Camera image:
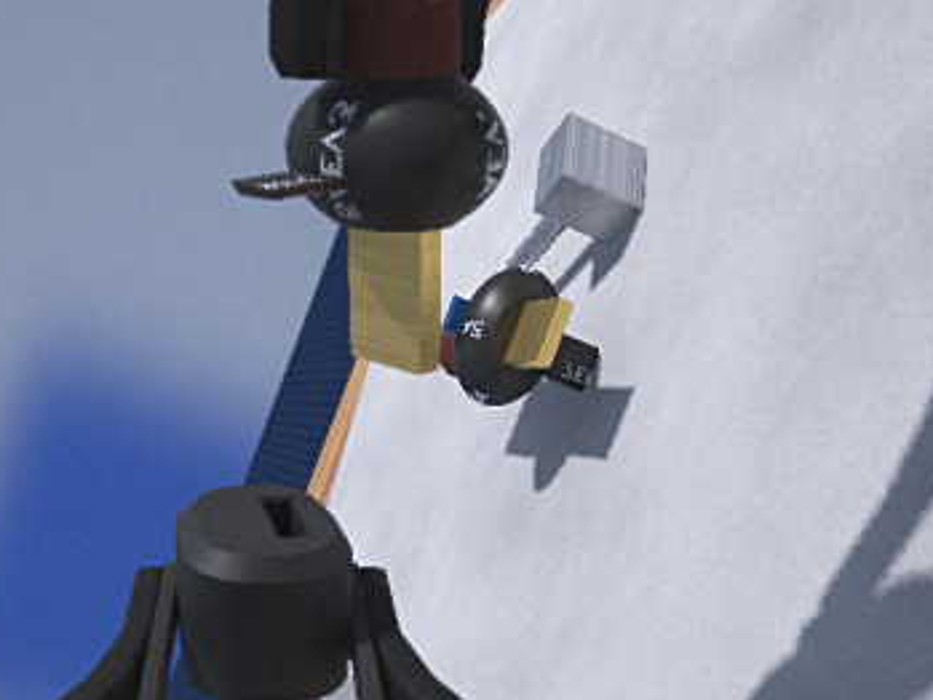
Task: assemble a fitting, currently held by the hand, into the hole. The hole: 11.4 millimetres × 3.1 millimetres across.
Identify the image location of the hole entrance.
[286, 515]
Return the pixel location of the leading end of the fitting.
[394, 363]
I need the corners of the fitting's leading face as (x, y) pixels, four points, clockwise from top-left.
[353, 356], [371, 351], [437, 370], [418, 376]
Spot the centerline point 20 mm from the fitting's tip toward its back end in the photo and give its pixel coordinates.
[393, 163]
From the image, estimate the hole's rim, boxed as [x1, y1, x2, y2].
[263, 496, 310, 536]
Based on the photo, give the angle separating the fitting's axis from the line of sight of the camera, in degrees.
74
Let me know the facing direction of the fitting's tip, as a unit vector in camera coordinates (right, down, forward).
[0.05, 0.90, 0.42]
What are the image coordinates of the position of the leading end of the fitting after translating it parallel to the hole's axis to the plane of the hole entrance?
[387, 506]
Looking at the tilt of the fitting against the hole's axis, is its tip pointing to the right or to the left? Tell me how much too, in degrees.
3° right
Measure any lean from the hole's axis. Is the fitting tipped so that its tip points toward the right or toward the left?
Its tip points toward the right.
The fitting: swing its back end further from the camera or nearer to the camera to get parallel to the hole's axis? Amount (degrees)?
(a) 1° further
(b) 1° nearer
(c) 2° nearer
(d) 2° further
d
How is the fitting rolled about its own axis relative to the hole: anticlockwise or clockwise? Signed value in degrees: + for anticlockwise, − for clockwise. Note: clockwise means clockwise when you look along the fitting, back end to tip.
+26
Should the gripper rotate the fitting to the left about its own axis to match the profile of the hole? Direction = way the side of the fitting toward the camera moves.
Yes
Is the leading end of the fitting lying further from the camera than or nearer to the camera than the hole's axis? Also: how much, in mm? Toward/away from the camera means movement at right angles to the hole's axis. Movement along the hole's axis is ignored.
3.5 mm further
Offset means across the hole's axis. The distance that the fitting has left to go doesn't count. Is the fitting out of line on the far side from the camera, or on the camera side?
On the far side from the camera, 3.5 mm.
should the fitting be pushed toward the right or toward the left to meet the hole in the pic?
toward the left
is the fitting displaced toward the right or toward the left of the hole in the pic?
toward the right
